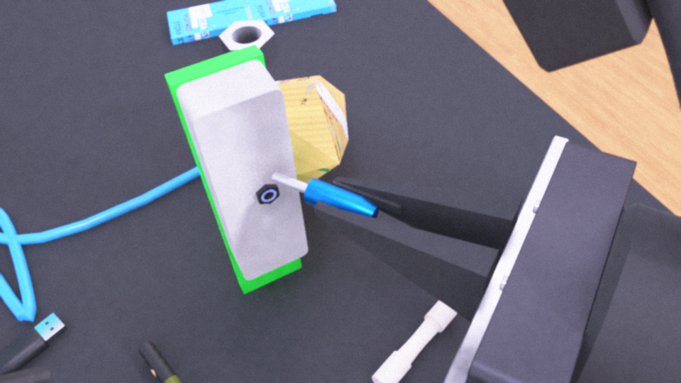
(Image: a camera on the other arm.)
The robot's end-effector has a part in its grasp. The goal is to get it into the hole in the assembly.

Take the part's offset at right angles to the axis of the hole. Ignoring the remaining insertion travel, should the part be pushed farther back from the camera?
Yes.
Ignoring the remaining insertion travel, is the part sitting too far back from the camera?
No.
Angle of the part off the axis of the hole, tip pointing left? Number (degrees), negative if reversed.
+33
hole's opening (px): (268, 195)
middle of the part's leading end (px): (273, 176)
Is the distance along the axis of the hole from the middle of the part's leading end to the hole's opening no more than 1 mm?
yes
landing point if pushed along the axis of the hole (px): (272, 174)
